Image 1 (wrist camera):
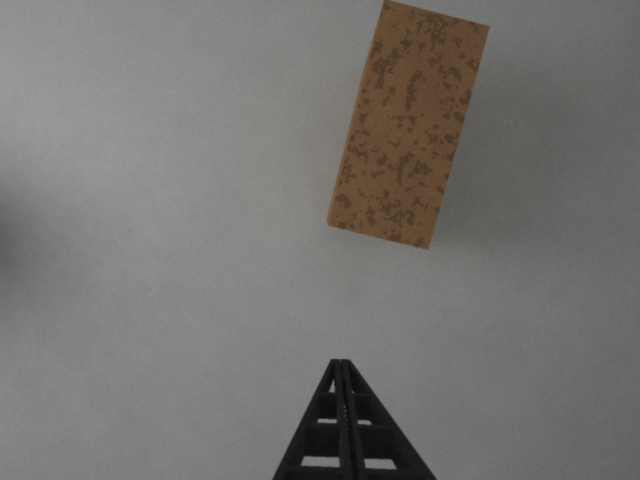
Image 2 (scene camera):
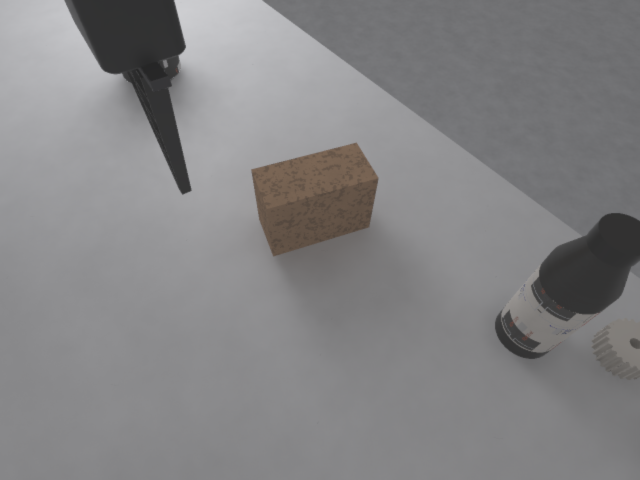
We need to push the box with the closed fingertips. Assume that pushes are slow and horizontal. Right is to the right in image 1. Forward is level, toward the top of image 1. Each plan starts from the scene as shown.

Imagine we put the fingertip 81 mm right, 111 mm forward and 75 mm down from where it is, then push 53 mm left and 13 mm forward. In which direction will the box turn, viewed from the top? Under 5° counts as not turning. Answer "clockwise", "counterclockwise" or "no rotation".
counterclockwise

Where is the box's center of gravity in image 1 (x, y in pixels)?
[391, 143]

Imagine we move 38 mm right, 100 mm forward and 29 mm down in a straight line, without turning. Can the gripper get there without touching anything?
No.

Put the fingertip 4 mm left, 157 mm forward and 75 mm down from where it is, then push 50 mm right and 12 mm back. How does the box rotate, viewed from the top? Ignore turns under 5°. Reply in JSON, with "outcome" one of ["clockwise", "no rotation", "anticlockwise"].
{"outcome": "clockwise"}

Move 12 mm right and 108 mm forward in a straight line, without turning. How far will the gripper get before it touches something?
All the way

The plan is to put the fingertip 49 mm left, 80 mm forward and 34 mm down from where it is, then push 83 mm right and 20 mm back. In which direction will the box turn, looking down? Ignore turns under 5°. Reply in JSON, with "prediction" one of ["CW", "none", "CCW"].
{"prediction": "CCW"}

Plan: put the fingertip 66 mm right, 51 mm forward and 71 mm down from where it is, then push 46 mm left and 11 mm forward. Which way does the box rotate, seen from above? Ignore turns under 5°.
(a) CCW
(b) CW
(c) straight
b

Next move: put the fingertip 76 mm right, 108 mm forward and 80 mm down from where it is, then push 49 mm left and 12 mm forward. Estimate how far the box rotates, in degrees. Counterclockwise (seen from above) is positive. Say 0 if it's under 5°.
44

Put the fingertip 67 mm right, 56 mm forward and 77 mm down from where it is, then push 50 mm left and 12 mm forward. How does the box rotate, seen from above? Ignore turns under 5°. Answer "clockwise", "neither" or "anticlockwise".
clockwise

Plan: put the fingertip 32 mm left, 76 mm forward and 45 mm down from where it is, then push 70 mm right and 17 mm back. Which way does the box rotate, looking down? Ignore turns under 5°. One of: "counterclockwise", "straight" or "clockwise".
counterclockwise
